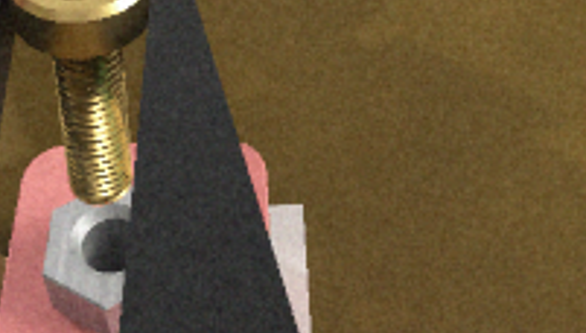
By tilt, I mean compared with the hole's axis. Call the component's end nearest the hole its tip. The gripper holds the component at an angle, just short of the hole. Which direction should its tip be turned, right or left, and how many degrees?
Right, 5 degrees
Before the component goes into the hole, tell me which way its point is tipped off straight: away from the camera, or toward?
Toward
